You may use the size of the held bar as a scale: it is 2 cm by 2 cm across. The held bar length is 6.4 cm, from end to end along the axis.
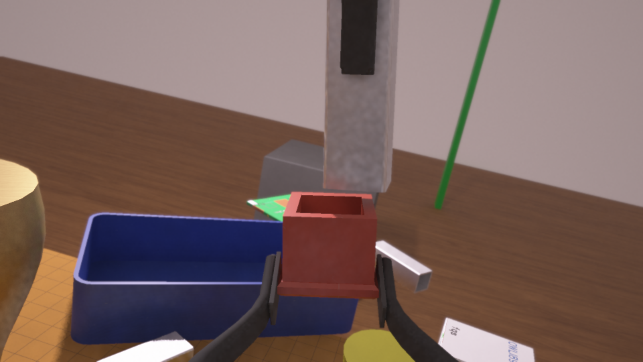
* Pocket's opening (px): [330, 204]
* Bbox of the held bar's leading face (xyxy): [322, 177, 391, 192]
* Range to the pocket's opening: 15.5 cm
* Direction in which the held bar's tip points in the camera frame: [-0.02, 0.98, 0.20]
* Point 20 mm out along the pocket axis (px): [332, 143]
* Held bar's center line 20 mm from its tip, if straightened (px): [360, 124]
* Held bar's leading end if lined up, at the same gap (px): [331, 187]
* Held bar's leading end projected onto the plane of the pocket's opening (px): [357, 200]
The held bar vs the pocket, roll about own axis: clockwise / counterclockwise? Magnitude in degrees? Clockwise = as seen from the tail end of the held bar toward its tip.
Clockwise, 11 deg
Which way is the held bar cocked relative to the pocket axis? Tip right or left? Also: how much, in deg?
0 deg
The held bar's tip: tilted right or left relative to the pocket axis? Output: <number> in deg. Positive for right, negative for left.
0
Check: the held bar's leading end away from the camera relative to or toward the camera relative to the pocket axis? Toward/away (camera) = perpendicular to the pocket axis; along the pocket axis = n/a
Away
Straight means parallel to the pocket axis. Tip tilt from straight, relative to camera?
2° toward the camera.
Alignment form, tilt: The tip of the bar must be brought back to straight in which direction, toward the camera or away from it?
The tip must be brought back 2° away from the camera.
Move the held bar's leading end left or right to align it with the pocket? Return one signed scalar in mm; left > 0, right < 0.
9
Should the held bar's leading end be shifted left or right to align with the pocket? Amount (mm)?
Left, 9 mm
